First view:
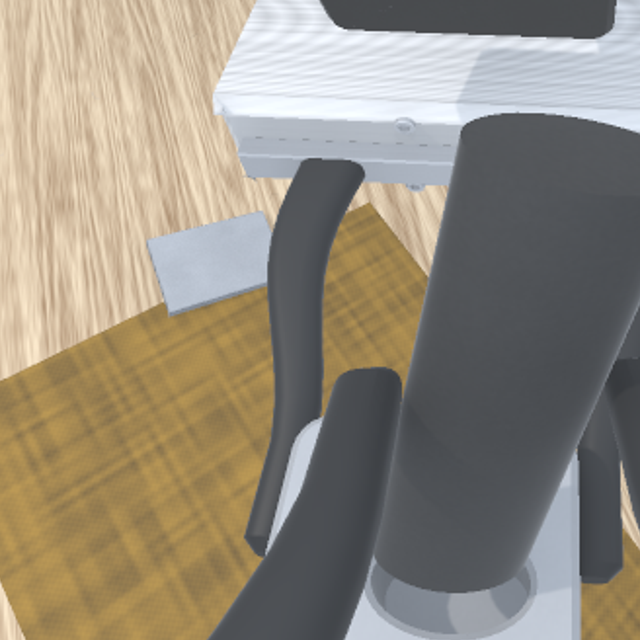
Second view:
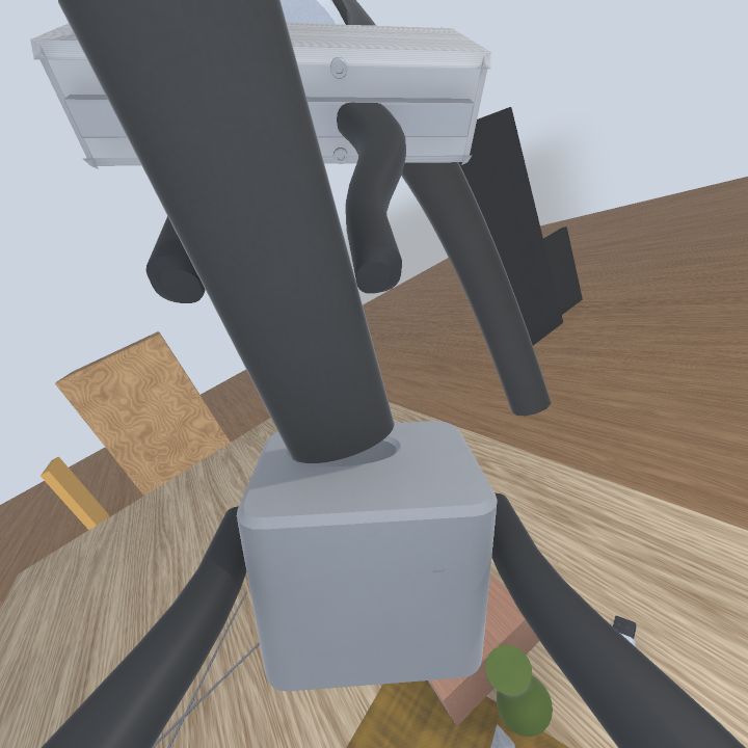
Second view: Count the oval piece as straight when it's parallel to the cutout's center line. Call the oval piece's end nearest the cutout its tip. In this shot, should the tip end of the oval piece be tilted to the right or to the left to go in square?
It should be tilted to the left.
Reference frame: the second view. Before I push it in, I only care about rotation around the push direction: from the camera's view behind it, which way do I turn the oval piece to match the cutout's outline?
Clockwise
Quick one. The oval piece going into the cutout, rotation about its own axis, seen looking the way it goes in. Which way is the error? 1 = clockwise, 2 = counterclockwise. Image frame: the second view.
2
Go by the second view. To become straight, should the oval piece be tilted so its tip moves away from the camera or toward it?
It should be tilted so its tip moves toward the camera.
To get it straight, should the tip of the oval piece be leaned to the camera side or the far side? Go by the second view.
Lean it 14° to the camera side.
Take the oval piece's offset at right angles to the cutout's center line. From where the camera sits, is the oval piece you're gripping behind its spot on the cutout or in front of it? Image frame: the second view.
In front
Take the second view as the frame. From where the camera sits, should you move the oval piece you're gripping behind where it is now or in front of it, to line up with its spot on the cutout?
Behind
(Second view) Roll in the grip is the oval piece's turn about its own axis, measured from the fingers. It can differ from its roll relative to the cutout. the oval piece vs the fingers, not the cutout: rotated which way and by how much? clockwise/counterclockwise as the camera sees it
counterclockwise, 2°
